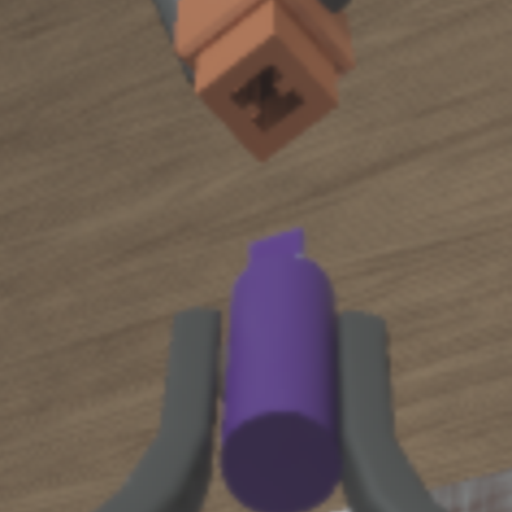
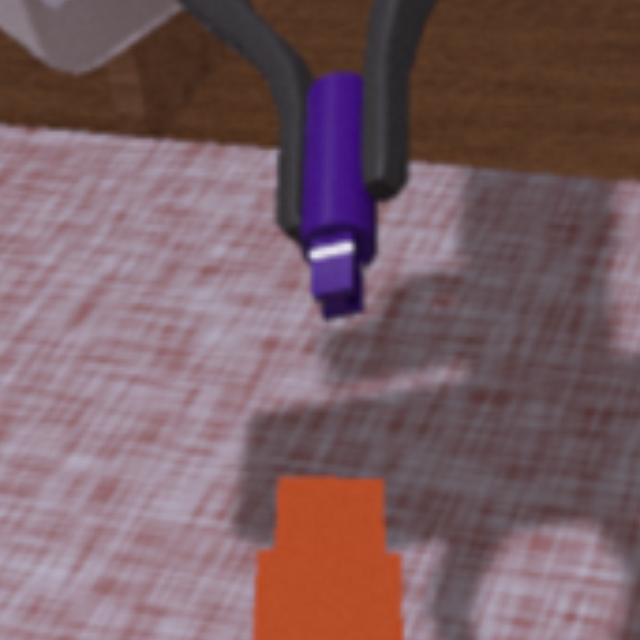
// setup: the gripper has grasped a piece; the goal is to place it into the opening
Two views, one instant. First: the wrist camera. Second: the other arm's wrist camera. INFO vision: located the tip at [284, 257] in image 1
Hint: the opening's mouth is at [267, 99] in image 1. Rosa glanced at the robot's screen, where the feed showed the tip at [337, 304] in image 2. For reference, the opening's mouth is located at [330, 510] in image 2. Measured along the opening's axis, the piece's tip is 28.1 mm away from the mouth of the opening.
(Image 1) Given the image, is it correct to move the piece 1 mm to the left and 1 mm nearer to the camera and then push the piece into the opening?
Not yet. Tilt the piece's back end 2.1° to the right and 2.5° further from the camera, pivoting on its tip. Twist it 19.8° anticlockwise, as seen from its back end. Then make that move, and slide it straight in.
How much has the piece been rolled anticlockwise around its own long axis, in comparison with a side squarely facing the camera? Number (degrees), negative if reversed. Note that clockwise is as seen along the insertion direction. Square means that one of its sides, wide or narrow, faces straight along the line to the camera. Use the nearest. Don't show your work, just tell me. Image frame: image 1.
20.6
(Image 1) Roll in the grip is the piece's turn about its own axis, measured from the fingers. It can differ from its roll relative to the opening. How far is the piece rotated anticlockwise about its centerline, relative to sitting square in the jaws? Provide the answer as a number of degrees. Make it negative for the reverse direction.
20.8
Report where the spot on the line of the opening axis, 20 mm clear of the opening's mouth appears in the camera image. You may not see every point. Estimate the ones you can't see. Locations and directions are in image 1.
[272, 197]
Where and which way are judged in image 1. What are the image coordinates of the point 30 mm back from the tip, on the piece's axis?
[280, 458]
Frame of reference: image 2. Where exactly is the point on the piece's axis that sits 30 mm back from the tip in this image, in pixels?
[343, 105]
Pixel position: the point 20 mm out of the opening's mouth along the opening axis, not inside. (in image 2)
[334, 352]
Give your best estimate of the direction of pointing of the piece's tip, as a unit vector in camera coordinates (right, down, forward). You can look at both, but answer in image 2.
[-0.01, 0.82, -0.57]
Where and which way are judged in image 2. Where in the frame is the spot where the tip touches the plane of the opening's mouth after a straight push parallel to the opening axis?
[332, 520]
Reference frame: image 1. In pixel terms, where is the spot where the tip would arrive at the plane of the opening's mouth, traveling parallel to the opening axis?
[276, 112]
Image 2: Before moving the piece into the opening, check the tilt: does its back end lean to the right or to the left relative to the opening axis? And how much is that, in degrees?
Right, 0.2°
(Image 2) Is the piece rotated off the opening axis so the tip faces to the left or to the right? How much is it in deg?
Left, 0.2°
